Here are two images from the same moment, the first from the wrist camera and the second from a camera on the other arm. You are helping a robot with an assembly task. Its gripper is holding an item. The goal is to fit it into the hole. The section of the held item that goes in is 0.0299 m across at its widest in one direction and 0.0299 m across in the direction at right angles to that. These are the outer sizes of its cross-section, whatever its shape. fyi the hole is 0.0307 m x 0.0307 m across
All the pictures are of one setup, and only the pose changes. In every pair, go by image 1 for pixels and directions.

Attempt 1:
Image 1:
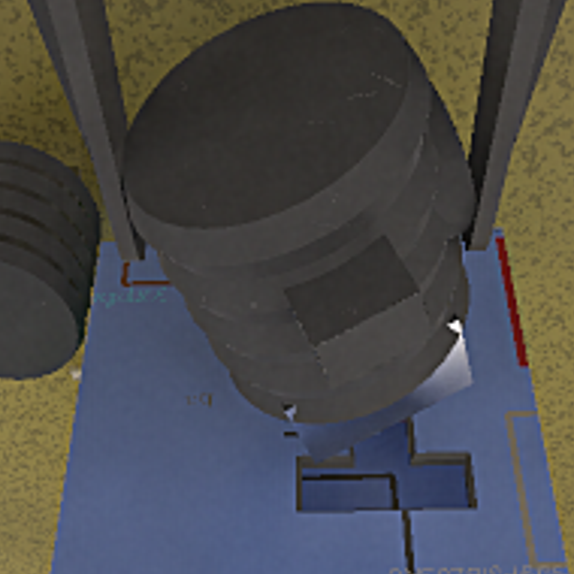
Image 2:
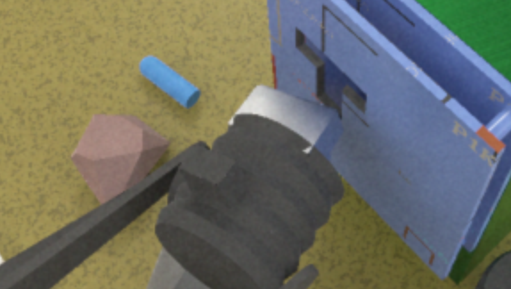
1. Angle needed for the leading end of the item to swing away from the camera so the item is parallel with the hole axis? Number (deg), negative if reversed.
-6.2
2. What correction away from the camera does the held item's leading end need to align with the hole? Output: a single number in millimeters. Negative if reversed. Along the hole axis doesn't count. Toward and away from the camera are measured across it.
-6
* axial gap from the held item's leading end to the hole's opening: 12 mm

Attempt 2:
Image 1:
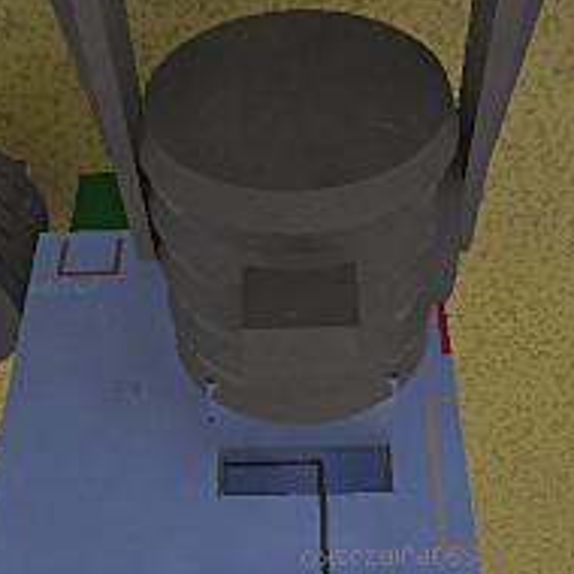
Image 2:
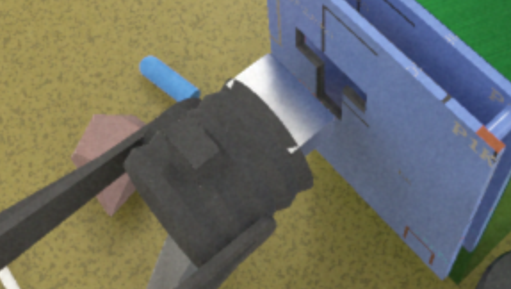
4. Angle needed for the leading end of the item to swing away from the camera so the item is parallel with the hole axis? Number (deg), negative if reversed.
0.0
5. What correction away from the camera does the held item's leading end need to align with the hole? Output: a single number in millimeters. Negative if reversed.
0
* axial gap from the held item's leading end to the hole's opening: 11 mm

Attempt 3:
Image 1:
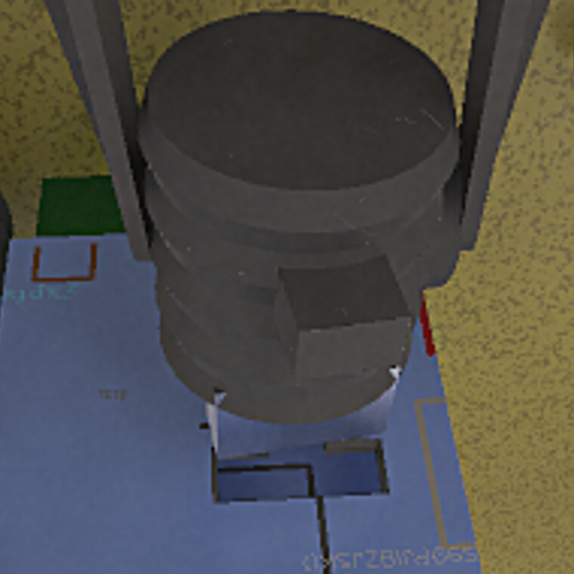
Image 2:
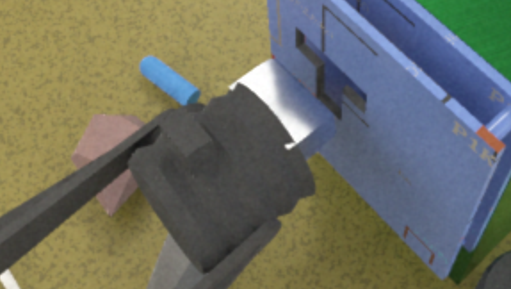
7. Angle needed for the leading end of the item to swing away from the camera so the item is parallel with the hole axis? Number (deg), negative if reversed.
0.2
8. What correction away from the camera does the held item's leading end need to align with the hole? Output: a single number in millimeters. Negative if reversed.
-1
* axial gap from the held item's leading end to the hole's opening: 11 mm
